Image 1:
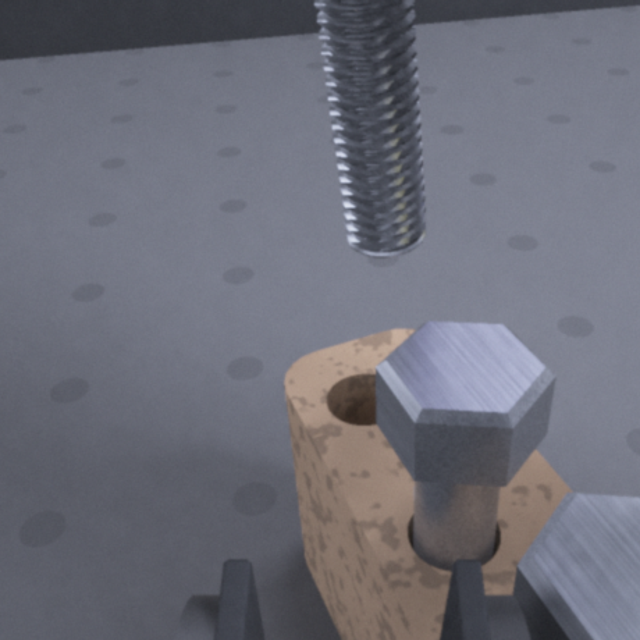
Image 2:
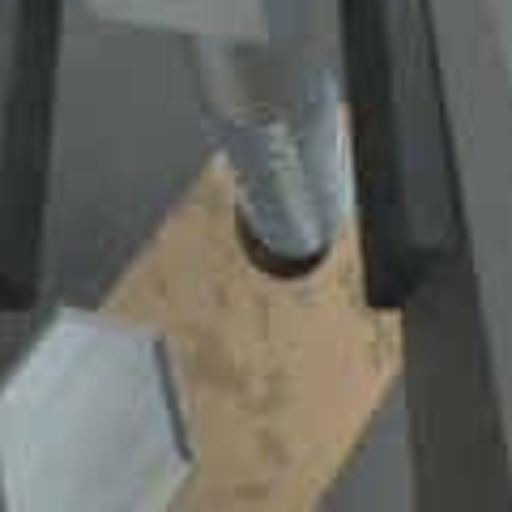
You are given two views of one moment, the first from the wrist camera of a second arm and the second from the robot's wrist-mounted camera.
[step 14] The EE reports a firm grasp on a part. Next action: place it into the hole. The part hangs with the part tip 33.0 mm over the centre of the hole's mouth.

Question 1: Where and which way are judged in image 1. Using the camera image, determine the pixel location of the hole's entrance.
(364, 398)
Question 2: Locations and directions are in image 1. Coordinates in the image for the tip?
(386, 235)
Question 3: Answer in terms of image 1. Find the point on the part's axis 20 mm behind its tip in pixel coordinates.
(374, 108)
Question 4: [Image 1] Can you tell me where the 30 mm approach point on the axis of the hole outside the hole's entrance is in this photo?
(359, 250)
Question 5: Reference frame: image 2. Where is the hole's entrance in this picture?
(285, 218)
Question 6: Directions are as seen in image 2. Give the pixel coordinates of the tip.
(296, 191)
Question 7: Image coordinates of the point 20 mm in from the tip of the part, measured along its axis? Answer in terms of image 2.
(279, 130)
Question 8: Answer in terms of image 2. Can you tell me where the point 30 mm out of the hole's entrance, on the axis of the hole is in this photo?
(287, 155)
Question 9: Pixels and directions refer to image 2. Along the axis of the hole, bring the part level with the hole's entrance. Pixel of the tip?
(291, 257)
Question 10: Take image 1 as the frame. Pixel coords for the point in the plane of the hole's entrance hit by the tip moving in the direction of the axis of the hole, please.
(388, 402)
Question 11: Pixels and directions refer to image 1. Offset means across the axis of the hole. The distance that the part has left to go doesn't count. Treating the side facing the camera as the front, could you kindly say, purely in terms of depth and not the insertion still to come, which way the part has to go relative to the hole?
Toward the back
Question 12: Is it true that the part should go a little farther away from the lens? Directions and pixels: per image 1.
Yes
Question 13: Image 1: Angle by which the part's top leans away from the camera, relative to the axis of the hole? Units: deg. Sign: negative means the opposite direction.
-4.2
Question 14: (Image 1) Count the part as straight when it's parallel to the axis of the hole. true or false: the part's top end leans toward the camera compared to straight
true
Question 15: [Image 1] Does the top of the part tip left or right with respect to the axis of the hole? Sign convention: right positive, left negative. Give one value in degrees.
-4.0
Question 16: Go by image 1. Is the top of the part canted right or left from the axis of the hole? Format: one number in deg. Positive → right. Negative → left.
-4.0
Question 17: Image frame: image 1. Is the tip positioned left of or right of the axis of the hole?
right
